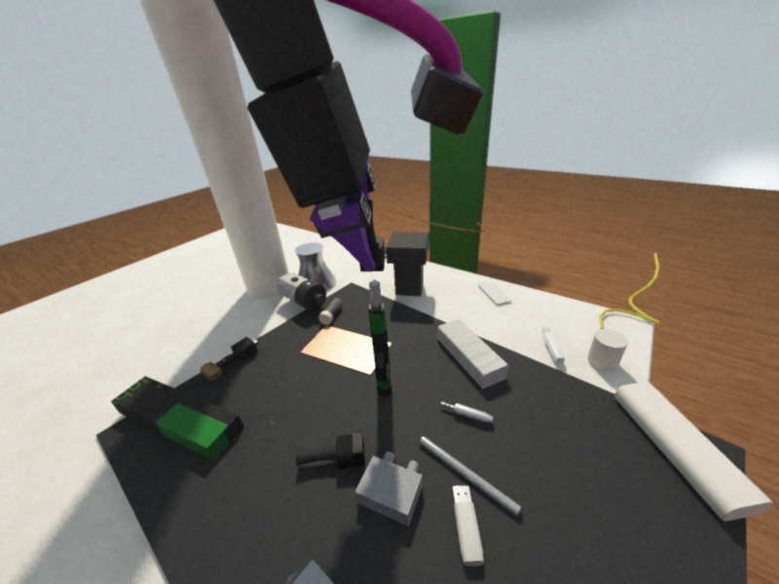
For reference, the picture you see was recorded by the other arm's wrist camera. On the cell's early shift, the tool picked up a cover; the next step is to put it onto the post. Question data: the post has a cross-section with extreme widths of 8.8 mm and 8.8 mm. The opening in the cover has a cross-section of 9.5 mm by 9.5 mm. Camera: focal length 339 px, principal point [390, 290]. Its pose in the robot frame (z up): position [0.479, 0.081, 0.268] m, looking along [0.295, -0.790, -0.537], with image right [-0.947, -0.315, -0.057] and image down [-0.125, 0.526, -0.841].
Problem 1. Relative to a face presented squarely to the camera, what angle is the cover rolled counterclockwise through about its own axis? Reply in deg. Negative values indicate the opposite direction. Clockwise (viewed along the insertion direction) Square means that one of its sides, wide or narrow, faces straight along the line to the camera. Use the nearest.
-7

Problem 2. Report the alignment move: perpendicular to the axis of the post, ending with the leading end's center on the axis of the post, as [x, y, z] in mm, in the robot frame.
[-3.8, 9.2, 0.0]
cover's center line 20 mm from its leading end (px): [370, 243]

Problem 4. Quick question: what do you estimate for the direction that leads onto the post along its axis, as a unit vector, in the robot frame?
[0.00, 0.00, -1.00]

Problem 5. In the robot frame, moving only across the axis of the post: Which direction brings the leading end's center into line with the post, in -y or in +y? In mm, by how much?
9 mm +y
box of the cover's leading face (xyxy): [360, 258, 385, 272]
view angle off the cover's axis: 55°
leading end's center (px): [372, 265]
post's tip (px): [374, 281]

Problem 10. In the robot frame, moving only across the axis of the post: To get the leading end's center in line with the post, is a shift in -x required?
yes

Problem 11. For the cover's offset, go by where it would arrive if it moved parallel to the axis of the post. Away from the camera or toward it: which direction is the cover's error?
Away from the camera.

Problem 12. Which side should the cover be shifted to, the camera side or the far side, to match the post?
The camera side, 10 mm.

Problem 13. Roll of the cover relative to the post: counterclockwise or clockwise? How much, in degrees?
3° clockwise

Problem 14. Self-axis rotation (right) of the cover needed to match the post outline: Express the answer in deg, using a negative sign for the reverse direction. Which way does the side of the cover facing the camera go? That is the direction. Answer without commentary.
3
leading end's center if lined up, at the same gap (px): [373, 270]
